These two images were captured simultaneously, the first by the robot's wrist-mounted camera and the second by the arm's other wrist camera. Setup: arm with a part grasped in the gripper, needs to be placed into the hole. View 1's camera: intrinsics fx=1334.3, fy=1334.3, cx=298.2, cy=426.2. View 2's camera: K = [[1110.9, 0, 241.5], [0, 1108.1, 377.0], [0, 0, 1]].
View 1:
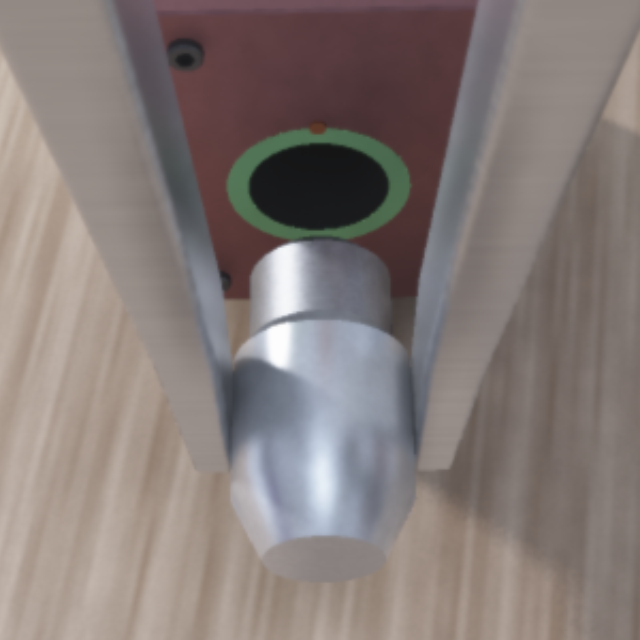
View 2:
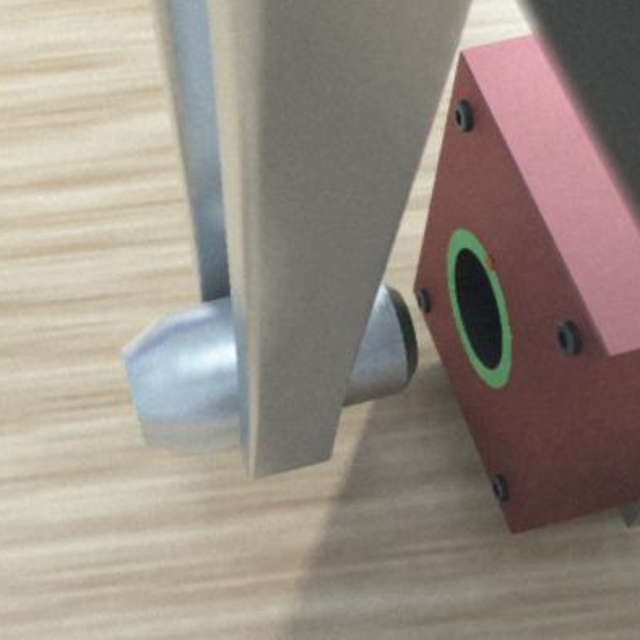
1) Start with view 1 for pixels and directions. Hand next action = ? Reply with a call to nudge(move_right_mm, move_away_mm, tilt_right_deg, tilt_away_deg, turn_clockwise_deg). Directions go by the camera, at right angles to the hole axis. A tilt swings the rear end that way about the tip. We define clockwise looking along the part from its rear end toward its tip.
nudge(0.0, -0.8, 0, 1, 0)

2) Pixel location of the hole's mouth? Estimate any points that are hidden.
[318, 188]

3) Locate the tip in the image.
[320, 264]

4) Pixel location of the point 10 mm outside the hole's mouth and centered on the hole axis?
[319, 257]

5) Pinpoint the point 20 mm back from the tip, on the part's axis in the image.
[322, 414]

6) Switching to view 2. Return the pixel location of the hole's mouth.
[477, 309]

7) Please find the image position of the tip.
[403, 330]

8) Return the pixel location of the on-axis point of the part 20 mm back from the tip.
[259, 366]

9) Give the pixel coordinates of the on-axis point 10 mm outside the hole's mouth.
[406, 326]

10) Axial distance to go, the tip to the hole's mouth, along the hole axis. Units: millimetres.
10.4 mm

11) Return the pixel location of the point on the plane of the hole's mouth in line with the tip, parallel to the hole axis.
[476, 312]

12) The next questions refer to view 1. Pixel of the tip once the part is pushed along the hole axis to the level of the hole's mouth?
[319, 192]

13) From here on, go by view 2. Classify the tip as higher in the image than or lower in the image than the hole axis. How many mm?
Lower, 0.4 mm

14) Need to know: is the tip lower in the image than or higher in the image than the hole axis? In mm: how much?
Lower, 0.4 mm
